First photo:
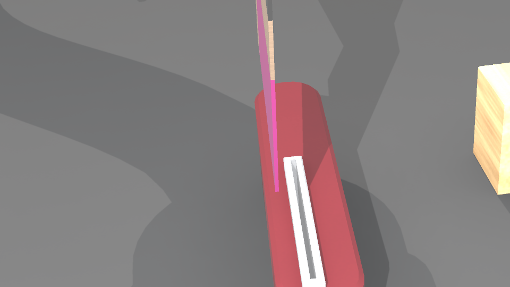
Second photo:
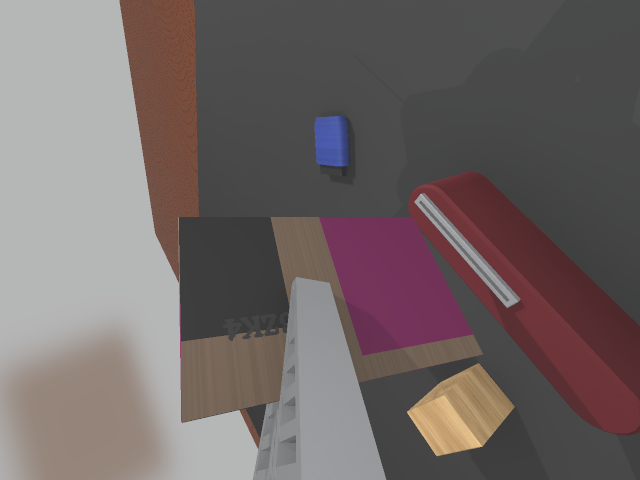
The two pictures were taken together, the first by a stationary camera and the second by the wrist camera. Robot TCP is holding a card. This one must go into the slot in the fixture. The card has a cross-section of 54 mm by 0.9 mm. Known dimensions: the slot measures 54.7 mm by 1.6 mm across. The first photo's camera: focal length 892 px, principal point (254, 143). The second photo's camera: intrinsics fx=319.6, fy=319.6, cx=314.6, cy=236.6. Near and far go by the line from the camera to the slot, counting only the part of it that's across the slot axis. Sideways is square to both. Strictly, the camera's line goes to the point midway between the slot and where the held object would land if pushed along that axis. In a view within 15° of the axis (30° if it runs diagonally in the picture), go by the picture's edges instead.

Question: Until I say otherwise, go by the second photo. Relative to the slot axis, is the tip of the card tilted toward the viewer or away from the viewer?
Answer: toward

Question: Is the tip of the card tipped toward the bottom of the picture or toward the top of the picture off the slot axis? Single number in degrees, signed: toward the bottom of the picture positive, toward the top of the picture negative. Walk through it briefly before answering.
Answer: Tip at (443, 277)
50 mm back along its center line: (312, 289)
If it were straight, that would be at (336, 340)
The difference has a component of 56.4 px toward the top of the picture
At about 3.64 px/mm, that's 56.4 / 3.64 = 15.5 mm
Its tail end leans asin(15.5 / 50) = 18° that way, so its tip points toward the bottom of the picture
Answer: +18

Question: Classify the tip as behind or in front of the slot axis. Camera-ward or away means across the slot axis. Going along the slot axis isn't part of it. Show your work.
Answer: The second photo: tip at (443, 277), slot at (460, 247)
The first photo: tip at (267, 110), slot at (302, 213)
Let g be the gap along the axis, d the offset away from the second photo's camera, and s the offset downward in the second photo
s ≈ 6.8 mm
In the second photo it looks 10.3 mm out along the axis: 0.58 g + 0.82 d - 0.03 s = 10.3
In the first photo it looks 28.0 mm out along the axis: 0.8 g - 0.05 d + 0.6 s = 28.0
Solving: g = 29.4 mm, d = -8.0 mm
Answer: in front
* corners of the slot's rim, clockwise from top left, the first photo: (290, 161), (295, 160), (316, 276), (309, 276)
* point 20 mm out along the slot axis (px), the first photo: (298, 153)
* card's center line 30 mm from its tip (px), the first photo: (263, 29)
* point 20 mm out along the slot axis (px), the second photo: (433, 261)
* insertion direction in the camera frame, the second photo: [0.79, -0.27, 0.55]
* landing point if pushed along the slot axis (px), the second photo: (485, 253)
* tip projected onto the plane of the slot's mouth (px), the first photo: (275, 199)
